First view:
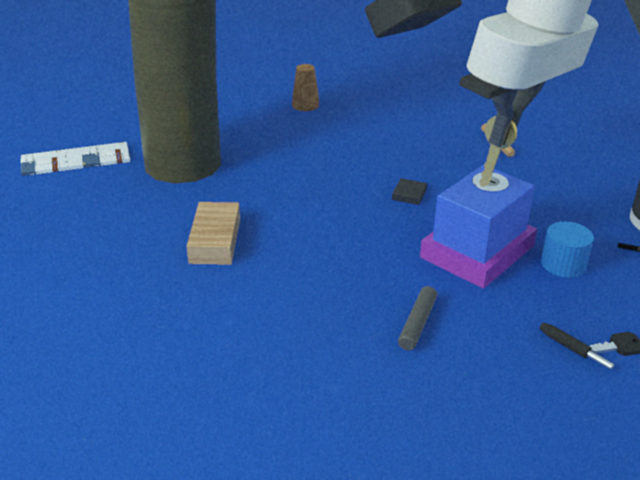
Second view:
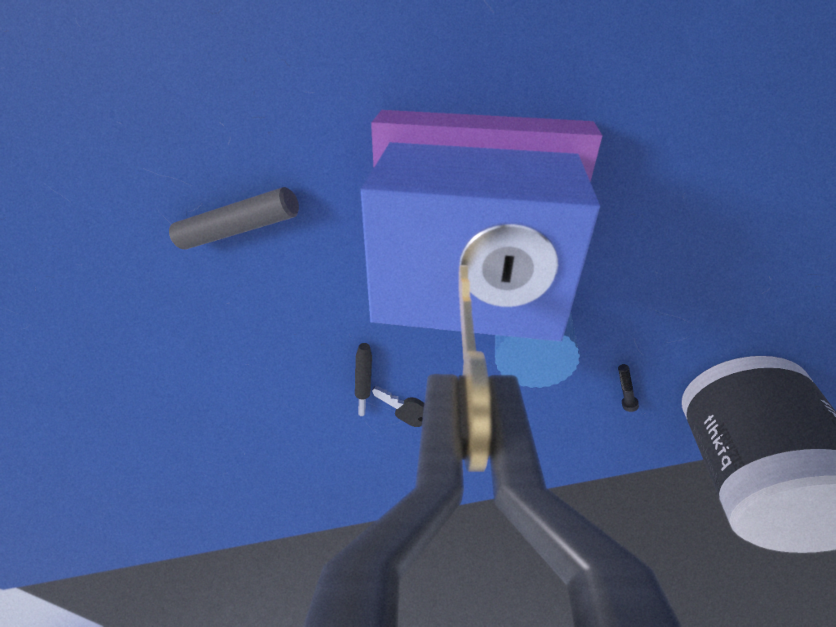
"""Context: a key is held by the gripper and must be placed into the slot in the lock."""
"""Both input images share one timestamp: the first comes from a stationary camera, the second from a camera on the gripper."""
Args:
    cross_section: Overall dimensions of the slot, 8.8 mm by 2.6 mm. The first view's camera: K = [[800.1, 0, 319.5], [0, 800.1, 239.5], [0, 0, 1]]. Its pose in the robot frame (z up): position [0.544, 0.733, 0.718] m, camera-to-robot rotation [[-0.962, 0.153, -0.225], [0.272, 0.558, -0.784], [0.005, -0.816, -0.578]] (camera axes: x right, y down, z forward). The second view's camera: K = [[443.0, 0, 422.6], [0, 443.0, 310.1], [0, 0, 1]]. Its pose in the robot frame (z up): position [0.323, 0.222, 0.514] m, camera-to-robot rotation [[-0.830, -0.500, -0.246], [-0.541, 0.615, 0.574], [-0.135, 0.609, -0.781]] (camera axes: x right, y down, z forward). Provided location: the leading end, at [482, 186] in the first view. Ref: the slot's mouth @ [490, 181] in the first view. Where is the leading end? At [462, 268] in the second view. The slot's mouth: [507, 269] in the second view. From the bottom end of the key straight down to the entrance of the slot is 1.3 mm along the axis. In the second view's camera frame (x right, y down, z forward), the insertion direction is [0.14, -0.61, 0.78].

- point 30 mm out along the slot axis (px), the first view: [495, 145]
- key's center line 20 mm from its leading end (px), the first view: [490, 162]
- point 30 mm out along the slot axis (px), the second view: [509, 340]
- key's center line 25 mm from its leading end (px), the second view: [468, 336]
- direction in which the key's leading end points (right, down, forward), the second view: [0.01, -0.71, 0.70]
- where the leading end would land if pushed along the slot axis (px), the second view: [463, 266]
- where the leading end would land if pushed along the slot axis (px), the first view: [481, 187]

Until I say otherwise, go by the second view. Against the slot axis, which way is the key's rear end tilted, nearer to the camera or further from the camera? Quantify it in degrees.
8 degrees further

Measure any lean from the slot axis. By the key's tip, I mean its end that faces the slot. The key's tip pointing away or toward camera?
toward

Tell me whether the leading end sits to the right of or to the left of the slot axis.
left

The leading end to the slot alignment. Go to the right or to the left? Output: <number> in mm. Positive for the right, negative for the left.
+12.3

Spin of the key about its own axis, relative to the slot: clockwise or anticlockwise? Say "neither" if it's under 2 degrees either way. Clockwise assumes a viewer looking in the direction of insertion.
neither
